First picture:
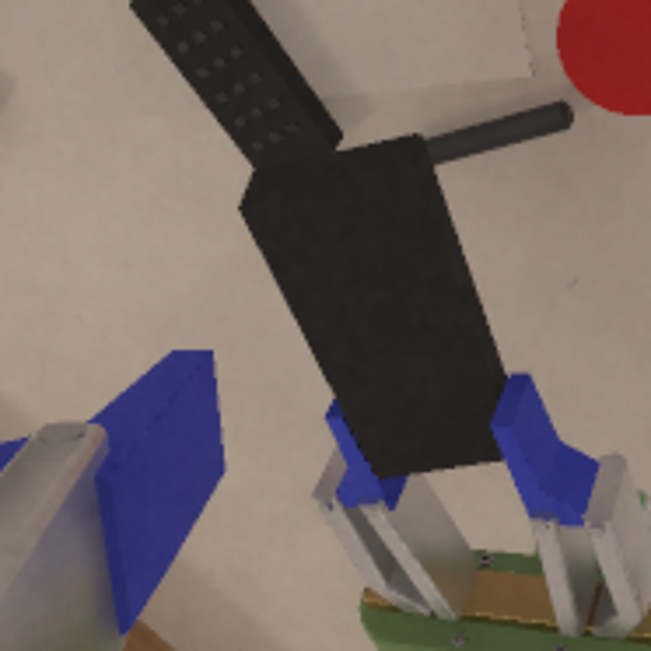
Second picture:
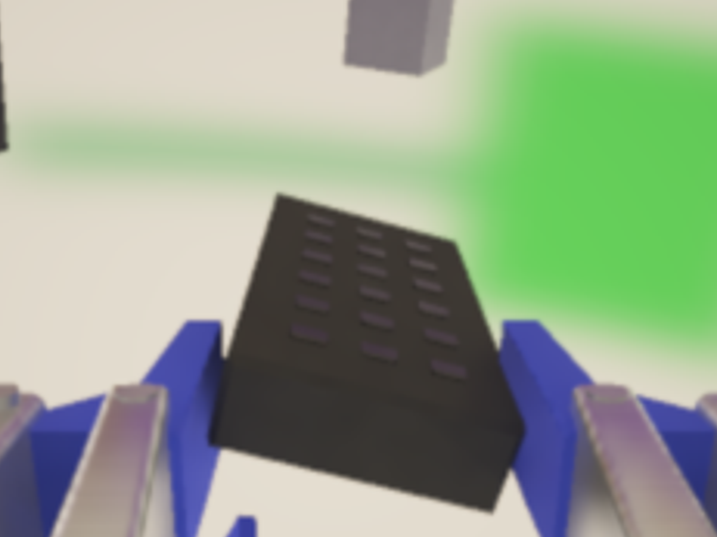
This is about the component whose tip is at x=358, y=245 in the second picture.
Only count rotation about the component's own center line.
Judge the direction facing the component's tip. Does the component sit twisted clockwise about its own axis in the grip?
No

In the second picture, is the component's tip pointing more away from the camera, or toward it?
Away

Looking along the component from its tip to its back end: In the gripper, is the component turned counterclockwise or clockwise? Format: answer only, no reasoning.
Counterclockwise

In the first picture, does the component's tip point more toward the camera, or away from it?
Toward
